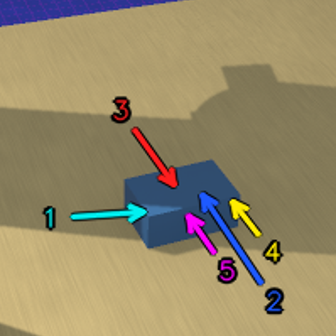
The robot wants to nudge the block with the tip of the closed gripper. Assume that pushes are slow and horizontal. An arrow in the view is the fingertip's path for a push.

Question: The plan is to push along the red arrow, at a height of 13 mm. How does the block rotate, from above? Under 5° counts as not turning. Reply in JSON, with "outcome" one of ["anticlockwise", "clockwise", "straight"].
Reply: {"outcome": "straight"}

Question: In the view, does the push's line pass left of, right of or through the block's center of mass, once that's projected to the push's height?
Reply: Through it

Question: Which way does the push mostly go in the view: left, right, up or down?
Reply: down

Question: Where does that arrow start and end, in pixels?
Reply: From (134, 130) to (174, 184)
